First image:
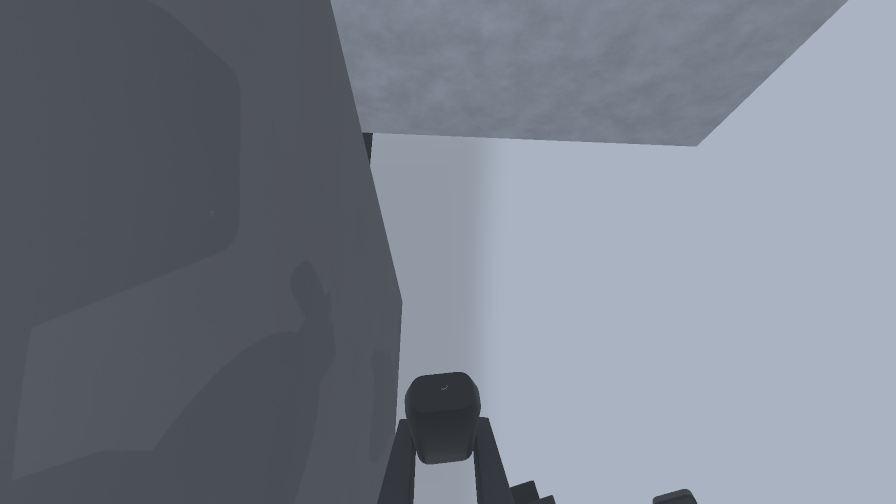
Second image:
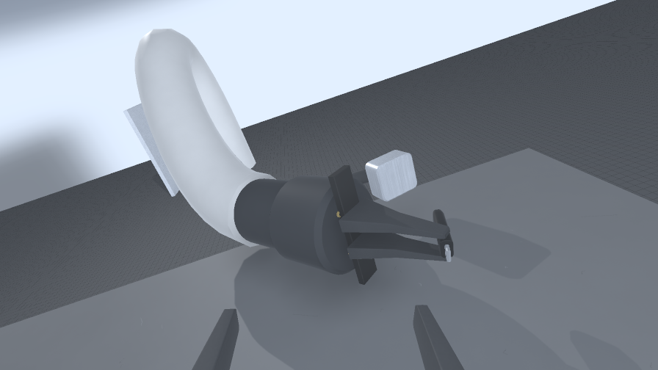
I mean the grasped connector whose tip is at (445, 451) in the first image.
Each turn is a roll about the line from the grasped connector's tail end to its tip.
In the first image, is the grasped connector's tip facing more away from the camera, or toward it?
Away
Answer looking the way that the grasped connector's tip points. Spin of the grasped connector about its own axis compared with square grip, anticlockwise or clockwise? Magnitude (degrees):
Anticlockwise, 5°
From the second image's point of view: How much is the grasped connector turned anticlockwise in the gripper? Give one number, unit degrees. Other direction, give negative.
-5
